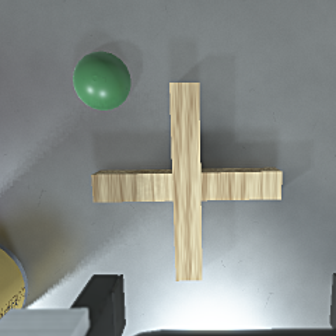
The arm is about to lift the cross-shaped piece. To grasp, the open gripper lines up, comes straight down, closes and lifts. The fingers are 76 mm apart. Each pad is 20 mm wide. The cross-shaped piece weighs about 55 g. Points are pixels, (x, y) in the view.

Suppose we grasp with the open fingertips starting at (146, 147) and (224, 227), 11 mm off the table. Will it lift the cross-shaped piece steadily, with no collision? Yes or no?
Yes
